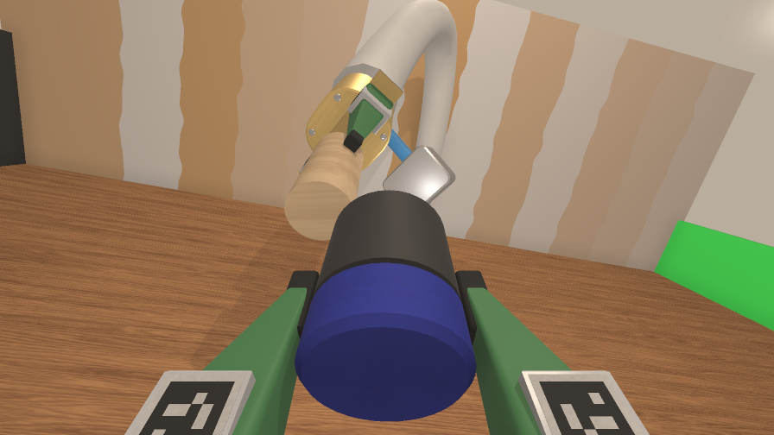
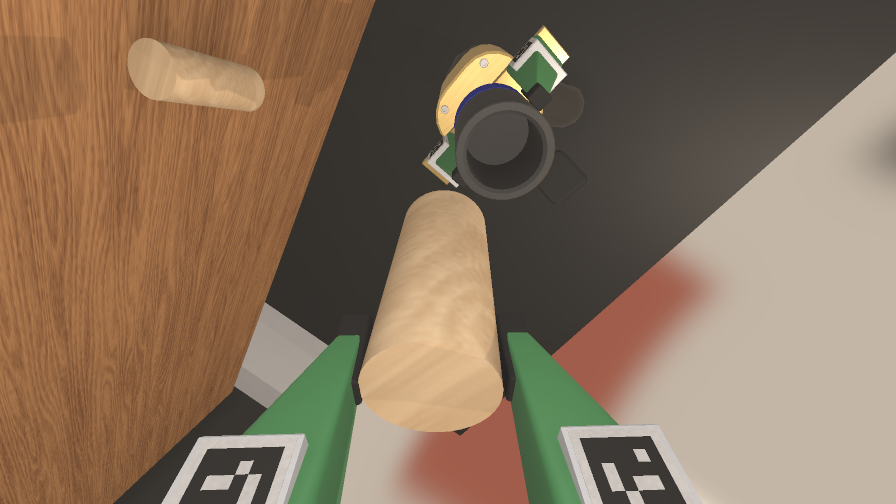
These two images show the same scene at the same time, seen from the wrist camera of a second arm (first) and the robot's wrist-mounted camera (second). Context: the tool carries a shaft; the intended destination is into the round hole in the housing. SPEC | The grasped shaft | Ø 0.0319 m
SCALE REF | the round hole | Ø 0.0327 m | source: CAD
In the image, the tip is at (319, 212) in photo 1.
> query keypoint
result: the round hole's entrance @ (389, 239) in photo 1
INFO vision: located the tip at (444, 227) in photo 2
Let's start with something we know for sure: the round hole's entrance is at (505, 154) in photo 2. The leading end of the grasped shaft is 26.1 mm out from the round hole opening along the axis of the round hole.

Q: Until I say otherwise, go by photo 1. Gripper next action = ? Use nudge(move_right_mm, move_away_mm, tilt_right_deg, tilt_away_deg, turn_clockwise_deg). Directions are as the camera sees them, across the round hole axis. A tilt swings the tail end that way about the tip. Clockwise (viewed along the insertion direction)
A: nudge(30.6, -12.4, 1, -1, 0)
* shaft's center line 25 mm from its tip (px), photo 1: (327, 188)
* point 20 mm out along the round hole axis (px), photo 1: (389, 211)
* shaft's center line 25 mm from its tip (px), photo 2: (441, 264)
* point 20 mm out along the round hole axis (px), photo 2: (511, 170)
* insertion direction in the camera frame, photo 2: [0.01, -0.54, 0.84]
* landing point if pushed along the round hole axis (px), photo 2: (445, 200)
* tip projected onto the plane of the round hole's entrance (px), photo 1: (305, 247)
